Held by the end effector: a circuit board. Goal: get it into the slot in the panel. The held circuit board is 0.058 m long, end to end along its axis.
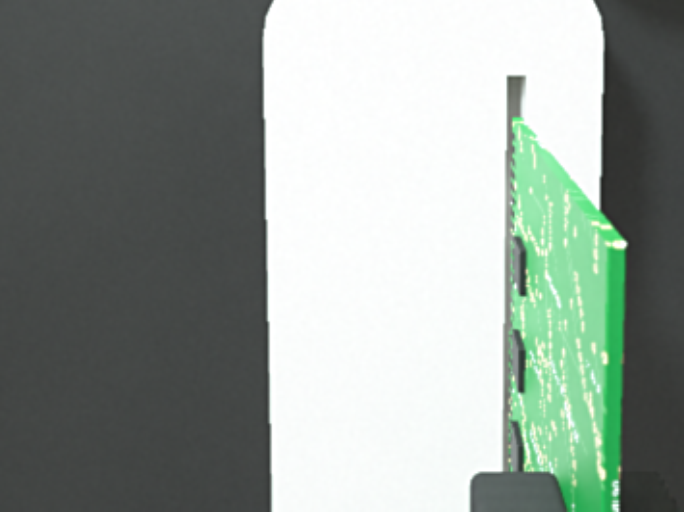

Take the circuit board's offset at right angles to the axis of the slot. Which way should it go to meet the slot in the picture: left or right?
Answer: Right
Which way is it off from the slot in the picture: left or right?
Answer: Left
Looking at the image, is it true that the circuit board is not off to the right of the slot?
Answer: Yes
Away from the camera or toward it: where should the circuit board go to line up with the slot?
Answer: Toward it
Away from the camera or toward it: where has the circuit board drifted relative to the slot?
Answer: Away from it
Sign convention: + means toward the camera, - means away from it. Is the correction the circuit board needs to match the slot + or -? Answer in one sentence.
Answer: The correction is +.
